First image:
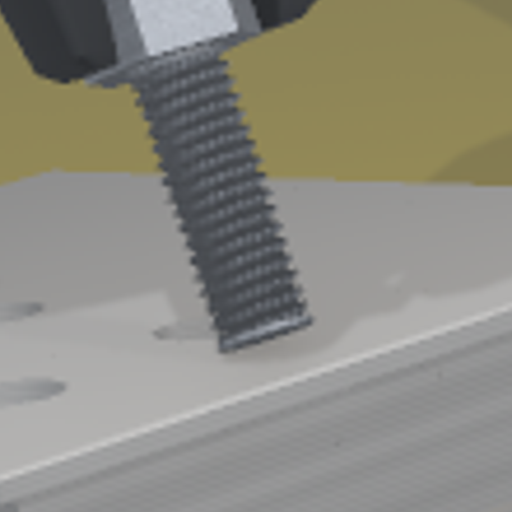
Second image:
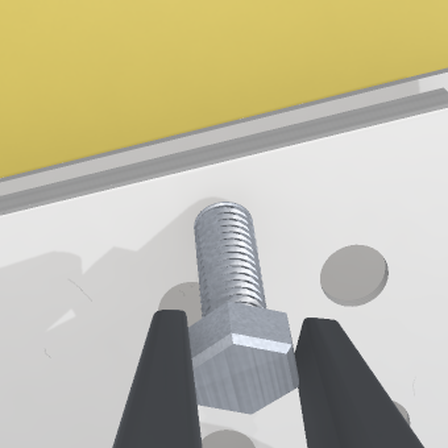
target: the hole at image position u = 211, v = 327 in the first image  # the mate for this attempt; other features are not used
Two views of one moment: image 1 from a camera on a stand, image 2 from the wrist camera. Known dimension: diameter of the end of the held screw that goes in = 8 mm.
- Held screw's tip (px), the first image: x=266, y=337
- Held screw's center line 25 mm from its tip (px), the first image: x=163, y=24
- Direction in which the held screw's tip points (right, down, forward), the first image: [0.30, 0.95, -0.11]
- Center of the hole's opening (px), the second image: x=190, y=311
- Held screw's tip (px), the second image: x=223, y=223
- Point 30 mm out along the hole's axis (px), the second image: x=202, y=423
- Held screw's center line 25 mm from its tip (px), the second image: x=240, y=360
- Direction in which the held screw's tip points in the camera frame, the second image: [0.01, -0.73, 0.68]
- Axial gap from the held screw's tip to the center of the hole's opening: 1.3 mm
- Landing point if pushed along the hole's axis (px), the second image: x=222, y=220
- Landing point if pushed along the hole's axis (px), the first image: x=268, y=354
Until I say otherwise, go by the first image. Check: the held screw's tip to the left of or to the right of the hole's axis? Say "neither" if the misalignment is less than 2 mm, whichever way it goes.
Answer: Right
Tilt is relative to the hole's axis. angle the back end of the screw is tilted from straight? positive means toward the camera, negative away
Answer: -15°
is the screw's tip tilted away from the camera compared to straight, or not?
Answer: no
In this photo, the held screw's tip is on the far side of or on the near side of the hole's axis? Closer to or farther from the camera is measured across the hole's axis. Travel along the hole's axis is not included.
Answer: Near side
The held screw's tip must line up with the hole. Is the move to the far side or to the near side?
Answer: Far side
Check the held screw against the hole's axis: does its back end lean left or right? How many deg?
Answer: Left, 11 deg
